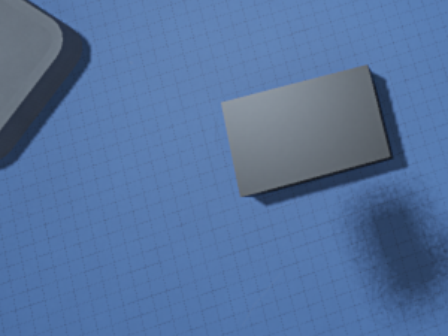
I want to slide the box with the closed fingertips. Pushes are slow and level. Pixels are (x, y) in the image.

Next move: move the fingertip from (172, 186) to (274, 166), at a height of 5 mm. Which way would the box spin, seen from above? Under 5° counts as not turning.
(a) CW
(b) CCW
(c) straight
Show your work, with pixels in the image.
In the image, it goes mostly right.
The center of mass is at (309, 131).
The push's line passes below the center of mass.
Pushing right, below the center of mass, turns it counterclockwise.
Answer: b
